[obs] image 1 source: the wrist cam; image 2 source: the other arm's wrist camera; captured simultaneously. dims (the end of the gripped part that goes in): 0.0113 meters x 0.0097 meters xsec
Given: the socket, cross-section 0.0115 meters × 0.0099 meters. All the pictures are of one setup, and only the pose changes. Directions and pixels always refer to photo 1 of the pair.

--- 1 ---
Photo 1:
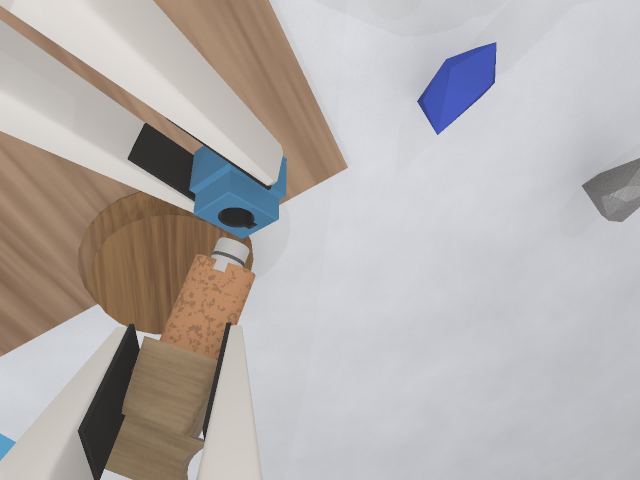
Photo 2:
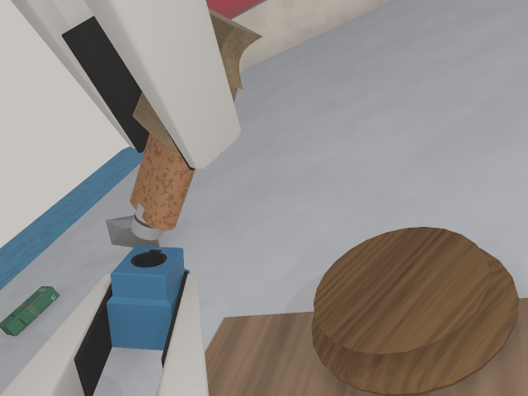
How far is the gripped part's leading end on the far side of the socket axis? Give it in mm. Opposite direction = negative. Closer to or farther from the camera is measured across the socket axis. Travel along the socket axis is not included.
-0.1

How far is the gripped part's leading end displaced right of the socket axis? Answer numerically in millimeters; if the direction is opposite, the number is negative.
0.1

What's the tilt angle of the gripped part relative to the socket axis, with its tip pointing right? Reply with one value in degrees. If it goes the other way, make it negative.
17

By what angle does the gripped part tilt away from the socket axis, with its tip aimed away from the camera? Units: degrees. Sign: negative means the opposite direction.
-14

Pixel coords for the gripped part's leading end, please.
(234, 244)

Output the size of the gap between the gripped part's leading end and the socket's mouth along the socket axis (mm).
9.5 mm

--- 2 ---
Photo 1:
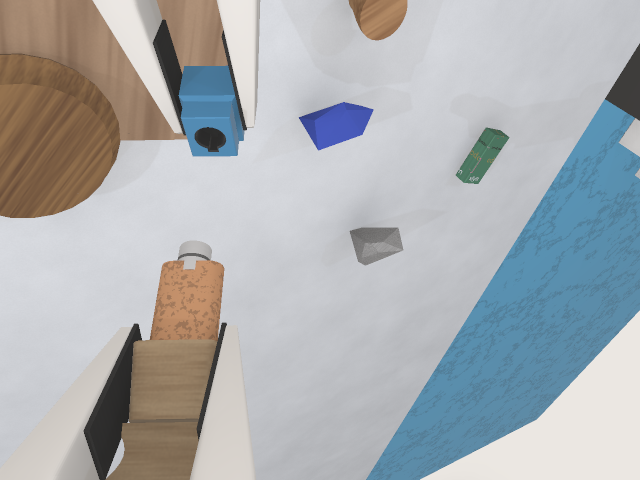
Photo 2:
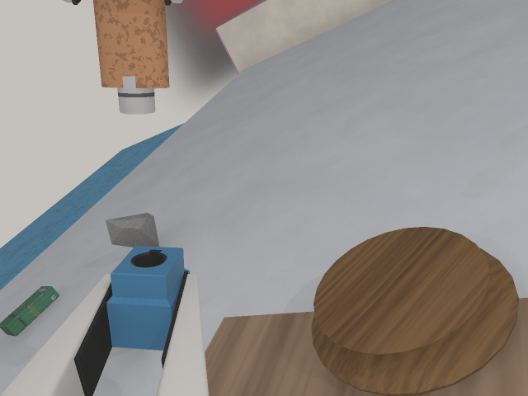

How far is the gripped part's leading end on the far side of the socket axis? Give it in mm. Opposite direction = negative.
0.0

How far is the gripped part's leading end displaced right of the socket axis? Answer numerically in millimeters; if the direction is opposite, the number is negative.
0.0

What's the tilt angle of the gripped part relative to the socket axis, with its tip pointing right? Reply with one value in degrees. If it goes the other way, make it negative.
0

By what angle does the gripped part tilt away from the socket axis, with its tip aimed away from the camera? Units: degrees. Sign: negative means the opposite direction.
0

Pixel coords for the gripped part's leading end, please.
(196, 248)

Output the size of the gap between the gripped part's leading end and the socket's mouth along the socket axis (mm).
45.6 mm

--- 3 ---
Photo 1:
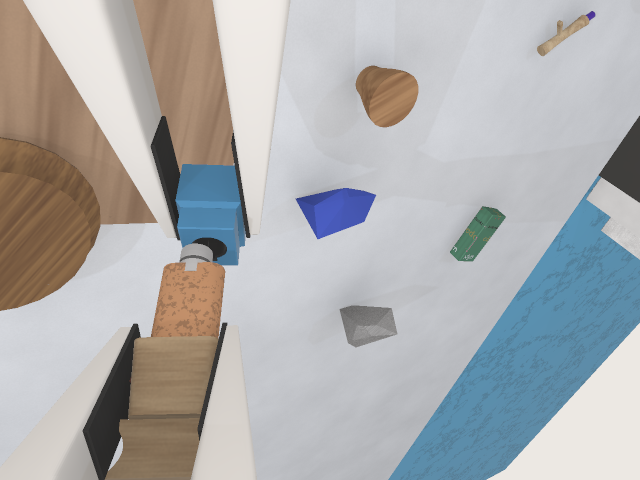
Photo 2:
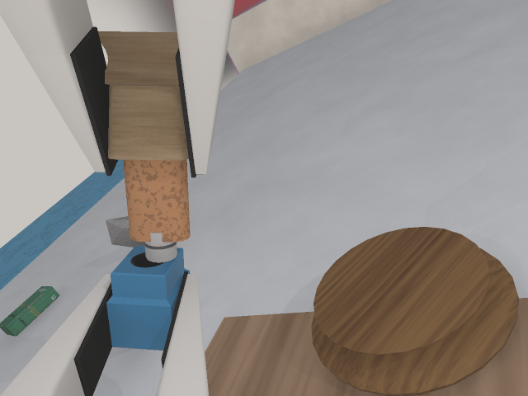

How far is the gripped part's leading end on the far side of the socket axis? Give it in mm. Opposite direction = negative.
2.1

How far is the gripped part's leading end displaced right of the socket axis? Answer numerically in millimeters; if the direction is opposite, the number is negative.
-3.3

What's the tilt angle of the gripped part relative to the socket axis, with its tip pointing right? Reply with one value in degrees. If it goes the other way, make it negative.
0

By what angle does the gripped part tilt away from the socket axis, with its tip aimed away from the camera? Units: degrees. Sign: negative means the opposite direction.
0

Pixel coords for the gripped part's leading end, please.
(197, 252)

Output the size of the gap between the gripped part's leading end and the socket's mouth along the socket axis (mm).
0.7 mm

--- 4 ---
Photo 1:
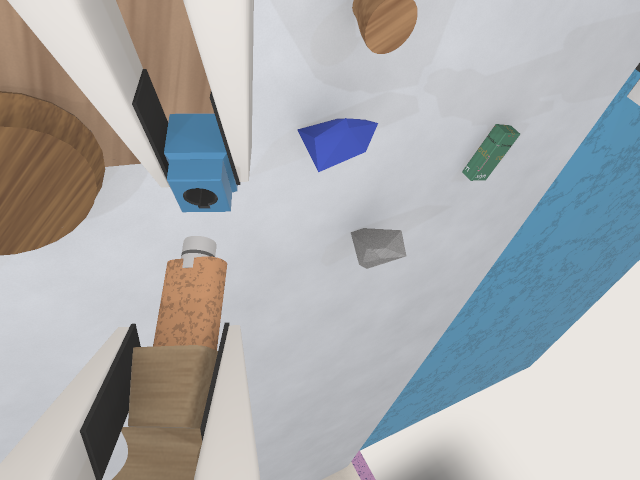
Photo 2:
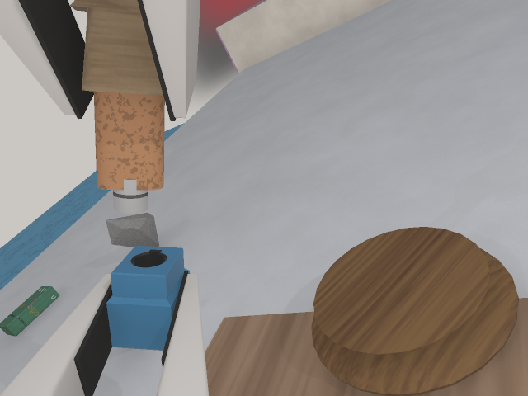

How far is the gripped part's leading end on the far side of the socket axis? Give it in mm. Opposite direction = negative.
-5.0

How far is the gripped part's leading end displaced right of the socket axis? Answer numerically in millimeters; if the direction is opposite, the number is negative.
1.3

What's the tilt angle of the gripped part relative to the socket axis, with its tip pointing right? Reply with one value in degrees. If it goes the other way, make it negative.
2

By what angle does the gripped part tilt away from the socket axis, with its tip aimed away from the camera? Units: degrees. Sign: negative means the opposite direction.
-3

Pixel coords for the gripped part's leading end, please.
(200, 242)

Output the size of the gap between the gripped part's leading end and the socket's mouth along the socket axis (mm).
18.3 mm

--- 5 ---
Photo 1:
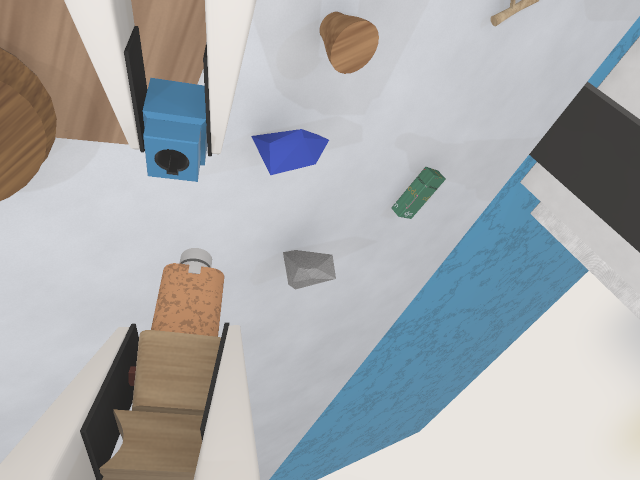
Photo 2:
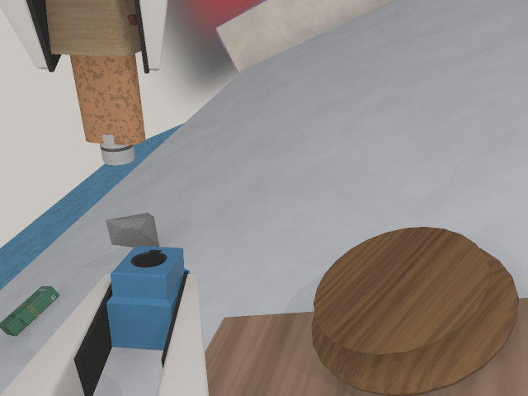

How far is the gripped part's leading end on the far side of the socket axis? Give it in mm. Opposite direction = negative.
9.1

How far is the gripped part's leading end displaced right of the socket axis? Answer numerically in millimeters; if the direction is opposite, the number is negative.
12.0

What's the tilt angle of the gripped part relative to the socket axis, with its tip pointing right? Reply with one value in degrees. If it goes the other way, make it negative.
2

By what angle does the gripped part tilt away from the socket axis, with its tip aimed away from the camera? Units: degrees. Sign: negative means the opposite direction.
9

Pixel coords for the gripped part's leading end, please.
(196, 257)

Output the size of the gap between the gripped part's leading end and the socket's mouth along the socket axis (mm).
29.3 mm
